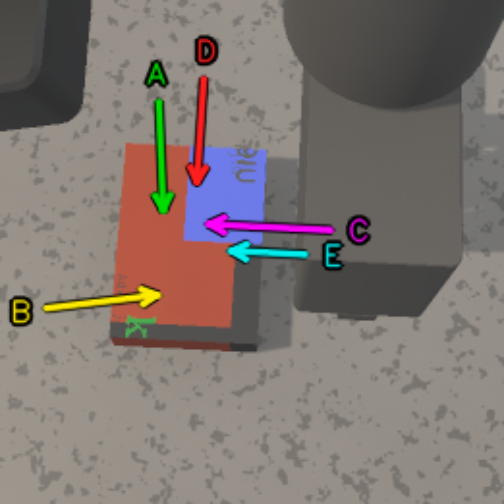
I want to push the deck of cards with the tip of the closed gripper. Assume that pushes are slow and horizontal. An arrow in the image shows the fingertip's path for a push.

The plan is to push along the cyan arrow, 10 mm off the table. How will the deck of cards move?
It slides along with almost no turn.
